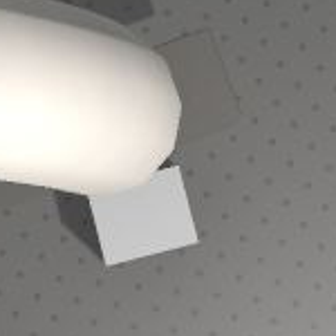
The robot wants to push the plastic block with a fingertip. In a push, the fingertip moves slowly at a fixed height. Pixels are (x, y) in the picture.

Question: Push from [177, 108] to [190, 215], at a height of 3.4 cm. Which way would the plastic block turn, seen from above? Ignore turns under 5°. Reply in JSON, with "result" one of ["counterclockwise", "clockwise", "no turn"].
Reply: {"result": "clockwise"}
